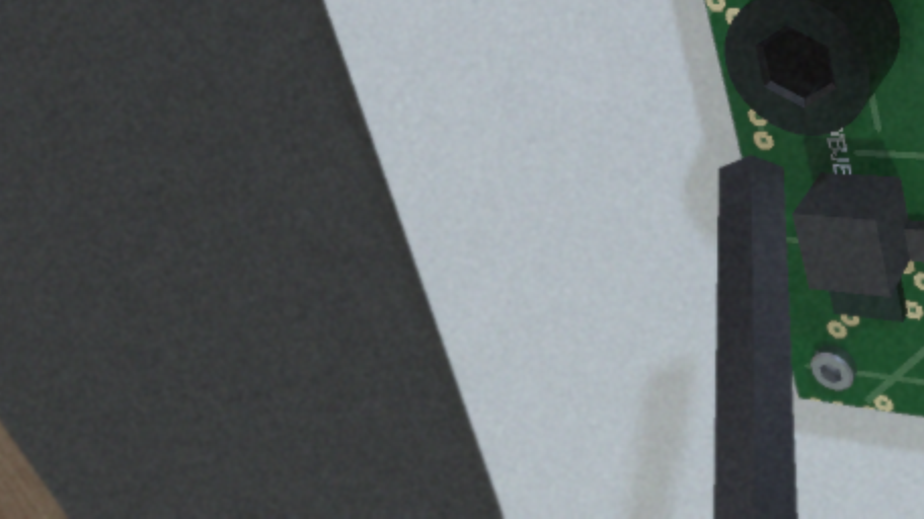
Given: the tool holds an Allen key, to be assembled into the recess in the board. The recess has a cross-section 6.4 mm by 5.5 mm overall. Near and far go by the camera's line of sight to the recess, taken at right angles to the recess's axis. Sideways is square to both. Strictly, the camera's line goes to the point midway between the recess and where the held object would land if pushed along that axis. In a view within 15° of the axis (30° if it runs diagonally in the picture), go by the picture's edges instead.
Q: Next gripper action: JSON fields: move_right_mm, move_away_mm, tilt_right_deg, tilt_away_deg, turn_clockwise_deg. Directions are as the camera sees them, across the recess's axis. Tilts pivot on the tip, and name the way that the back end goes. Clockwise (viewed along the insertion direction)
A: {"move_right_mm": -2.7, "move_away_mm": -2.1, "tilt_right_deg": -28, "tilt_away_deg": 2, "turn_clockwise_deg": -15}

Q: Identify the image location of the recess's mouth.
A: [795, 66]

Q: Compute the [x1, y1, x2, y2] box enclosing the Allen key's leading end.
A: [718, 152, 783, 199]

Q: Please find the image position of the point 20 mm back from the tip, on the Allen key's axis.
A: [754, 429]

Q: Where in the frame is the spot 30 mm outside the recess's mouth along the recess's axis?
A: [600, 298]

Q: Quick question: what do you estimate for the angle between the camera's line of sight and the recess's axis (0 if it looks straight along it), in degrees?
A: 37.0°

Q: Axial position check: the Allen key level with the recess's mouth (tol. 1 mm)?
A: no

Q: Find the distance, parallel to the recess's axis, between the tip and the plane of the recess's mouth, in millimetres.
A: 11.0 mm

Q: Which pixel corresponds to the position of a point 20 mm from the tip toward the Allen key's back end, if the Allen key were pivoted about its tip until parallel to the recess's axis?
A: [611, 356]

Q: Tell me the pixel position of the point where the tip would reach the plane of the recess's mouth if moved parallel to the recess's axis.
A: [807, 104]

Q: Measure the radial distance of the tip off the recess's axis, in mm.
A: 3.4 mm
